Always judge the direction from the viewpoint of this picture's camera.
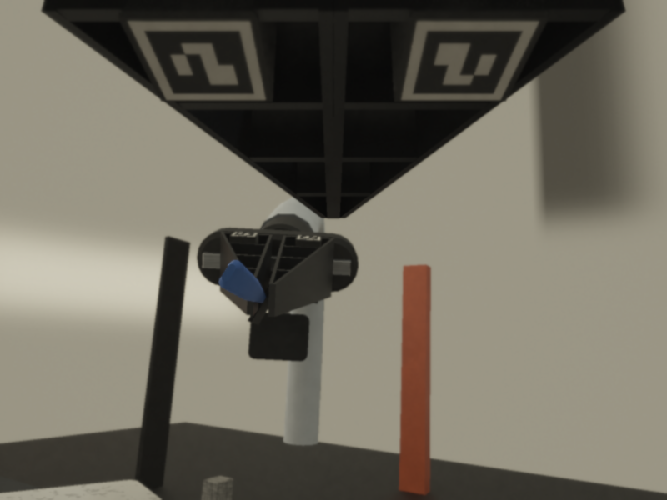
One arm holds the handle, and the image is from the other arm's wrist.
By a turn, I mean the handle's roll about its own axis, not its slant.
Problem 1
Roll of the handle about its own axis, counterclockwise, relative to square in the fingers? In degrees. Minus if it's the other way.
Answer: -28

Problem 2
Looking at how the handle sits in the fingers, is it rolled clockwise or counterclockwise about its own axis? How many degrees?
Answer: Clockwise, 28°

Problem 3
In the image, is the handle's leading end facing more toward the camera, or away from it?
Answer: Toward
